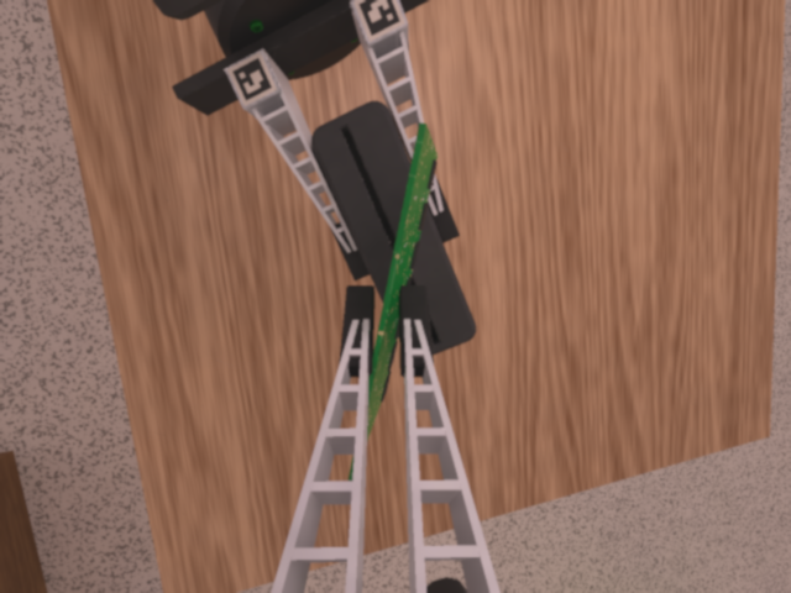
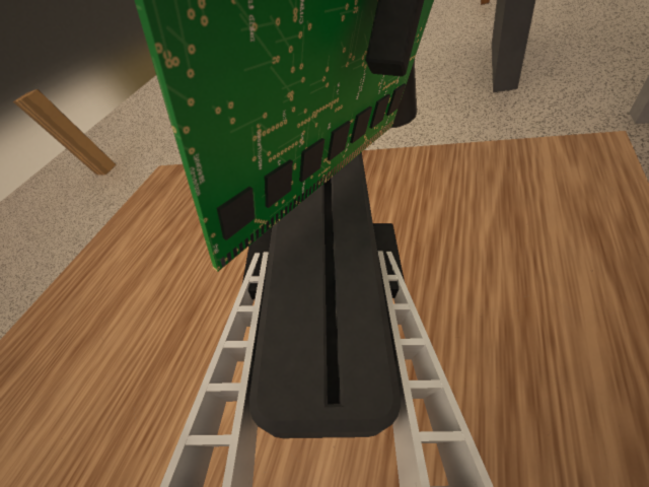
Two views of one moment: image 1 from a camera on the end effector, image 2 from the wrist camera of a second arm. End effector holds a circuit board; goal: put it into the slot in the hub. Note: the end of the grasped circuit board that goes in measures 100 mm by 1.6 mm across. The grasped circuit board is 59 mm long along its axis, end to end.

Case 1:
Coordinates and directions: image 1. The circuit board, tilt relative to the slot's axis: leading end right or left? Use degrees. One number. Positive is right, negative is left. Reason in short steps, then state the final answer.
Leading end at (408, 281)
50 mm back along its center line: (386, 320)
If it were straight, that would be at (408, 309)
The difference has a component of 21.4 px left
At about 3.56 px/mm, that's 21.4 / 3.56 = 6.0 mm
Its tail end leans asin(6.0 / 50) = 7° that way, so its leading end points right
Answer: 7

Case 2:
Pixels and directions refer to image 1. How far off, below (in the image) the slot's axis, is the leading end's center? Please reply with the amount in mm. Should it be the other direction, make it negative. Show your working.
Leading end at (408, 281), slot at (393, 241)
Gap along the axis ≈ 8.9 mm
Pushed straight in, it lands at (408, 277)
Its miss has a component of 36.0 px down in the image
Scale that way ≈ 2.27 px/mm
Offset = 36.0 / 2.27 = 15.9 mm
Answer: 15.9

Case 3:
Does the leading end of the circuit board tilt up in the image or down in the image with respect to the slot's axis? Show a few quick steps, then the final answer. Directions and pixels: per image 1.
Leading end at (408, 281)
50 mm back along its center line: (386, 320)
If it were straight, that would be at (408, 309)
The difference has a component of 11.7 px down in the image
At about 3.45 px/mm, that's 11.7 / 3.45 = 3.4 mm
Its tail end leans asin(3.4 / 50) = 4° that way, so its leading end points up in the image
Answer: Up

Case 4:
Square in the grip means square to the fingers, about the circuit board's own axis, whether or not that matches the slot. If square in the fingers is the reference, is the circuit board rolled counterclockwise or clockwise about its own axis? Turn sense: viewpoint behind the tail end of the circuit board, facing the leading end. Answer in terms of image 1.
Clockwise

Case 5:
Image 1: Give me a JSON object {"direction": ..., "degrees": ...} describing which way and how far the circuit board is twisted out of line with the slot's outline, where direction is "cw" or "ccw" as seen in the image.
{"direction": "cw", "degrees": 35}

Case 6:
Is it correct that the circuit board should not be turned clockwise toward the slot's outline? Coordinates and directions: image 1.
Yes
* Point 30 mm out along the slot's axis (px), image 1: (389, 245)
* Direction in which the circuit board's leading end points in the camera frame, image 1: [0.16, -0.27, 0.95]
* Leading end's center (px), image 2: (328, 177)
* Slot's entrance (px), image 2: (329, 232)
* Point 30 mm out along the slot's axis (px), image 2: (330, 155)
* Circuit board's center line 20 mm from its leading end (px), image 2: (338, 123)
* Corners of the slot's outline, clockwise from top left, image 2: (323, 147), (329, 147), (340, 396), (327, 396)
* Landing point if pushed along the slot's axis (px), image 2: (328, 196)
